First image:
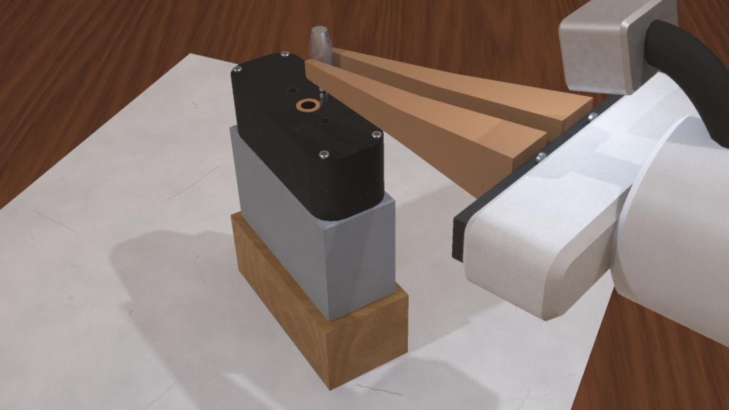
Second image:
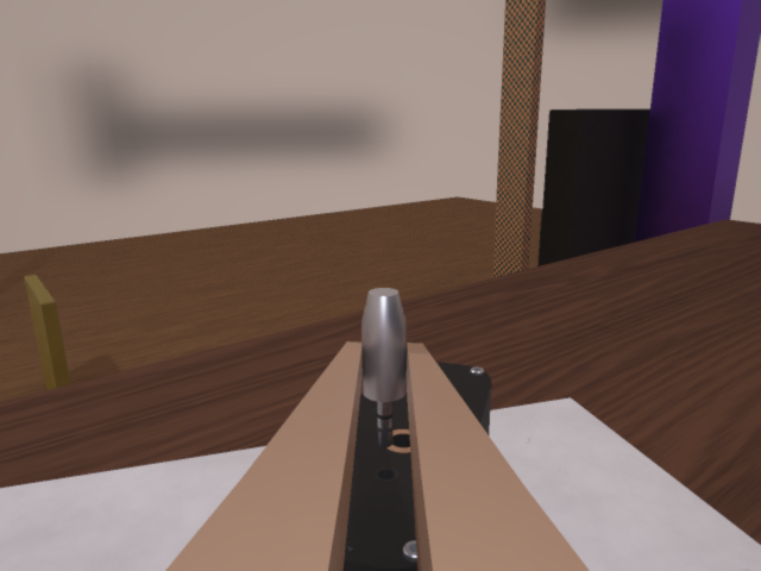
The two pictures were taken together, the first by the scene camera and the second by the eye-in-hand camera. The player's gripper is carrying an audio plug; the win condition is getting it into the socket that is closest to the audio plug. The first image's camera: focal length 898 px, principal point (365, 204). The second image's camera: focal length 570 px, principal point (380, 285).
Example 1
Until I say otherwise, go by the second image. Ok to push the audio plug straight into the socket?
Yes. It's lined up and straight, so slide it straight in.
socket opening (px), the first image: (324, 120)
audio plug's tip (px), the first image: (323, 106)
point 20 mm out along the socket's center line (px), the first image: (322, 82)
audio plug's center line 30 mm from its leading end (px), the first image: (320, 46)
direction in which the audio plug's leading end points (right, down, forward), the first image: [0.02, 0.78, 0.63]
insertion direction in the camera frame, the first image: [0.02, 0.78, 0.63]
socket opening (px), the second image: (386, 474)
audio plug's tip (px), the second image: (385, 445)
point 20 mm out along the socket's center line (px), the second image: (385, 399)
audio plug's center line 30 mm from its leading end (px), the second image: (383, 326)
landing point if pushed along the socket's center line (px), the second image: (385, 474)
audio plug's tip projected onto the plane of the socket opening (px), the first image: (324, 121)
